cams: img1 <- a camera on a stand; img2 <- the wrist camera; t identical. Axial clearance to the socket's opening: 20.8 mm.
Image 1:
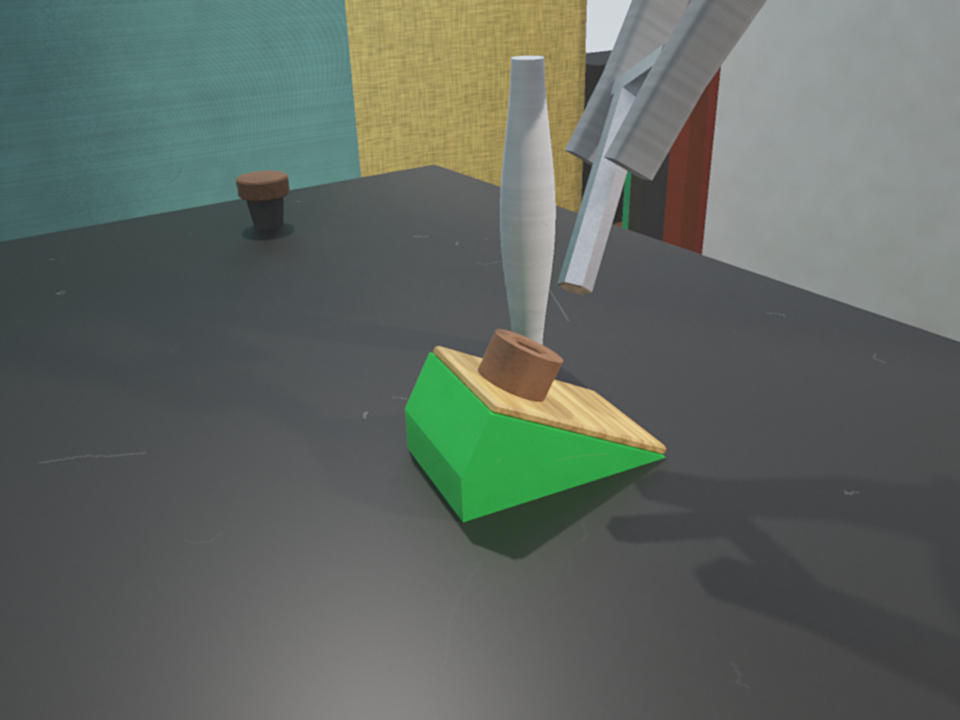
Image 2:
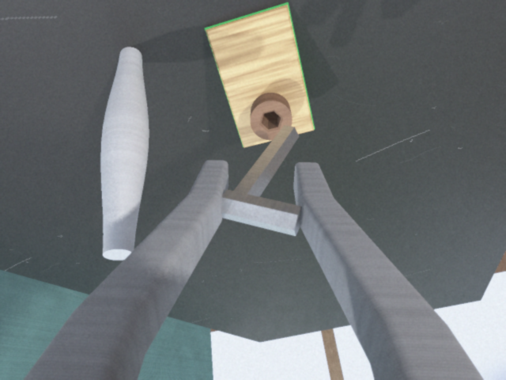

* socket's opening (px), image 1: [529, 345]
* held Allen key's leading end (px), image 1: [573, 289]
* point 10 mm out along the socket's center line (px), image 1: [543, 314]
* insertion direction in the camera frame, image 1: [-0.40, 0.89, 0.22]
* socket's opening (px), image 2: [271, 121]
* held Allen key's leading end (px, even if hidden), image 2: [289, 134]
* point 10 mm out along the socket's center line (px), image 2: [271, 128]
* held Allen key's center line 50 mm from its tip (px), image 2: [250, 189]
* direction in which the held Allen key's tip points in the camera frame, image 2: [0.37, -0.51, 0.78]
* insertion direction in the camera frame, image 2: [0.02, -0.53, 0.85]
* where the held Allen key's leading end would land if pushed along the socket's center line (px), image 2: [286, 117]
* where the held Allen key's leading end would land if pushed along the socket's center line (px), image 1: [542, 356]
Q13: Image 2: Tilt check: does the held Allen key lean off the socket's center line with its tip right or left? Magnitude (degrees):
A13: right, 20°
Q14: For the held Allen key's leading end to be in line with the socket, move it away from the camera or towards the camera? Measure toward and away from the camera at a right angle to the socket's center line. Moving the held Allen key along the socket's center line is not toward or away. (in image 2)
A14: away
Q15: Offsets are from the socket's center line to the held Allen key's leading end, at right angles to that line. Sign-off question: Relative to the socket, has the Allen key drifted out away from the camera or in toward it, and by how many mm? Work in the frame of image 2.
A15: In toward the camera, 1.0 mm
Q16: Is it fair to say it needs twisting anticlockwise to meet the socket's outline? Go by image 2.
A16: Yes
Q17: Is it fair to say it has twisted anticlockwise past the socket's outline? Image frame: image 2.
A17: No
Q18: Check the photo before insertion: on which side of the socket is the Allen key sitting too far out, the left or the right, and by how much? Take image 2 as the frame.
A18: The right, 8.0 mm
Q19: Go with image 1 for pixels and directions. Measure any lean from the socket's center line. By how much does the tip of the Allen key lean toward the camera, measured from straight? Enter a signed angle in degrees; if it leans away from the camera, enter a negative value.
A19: 19°
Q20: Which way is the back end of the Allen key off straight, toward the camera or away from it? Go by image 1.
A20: Away from the camera, by 19°.
